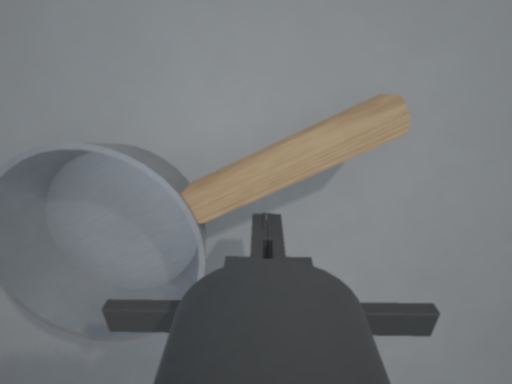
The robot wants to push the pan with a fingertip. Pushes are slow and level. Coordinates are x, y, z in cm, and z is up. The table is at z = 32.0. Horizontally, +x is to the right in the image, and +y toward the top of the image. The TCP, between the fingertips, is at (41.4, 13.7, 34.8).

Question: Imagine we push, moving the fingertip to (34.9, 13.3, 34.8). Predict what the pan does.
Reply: It slides along with almost no turn.

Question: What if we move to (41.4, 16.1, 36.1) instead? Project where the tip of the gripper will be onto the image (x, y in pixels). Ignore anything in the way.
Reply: (267, 196)
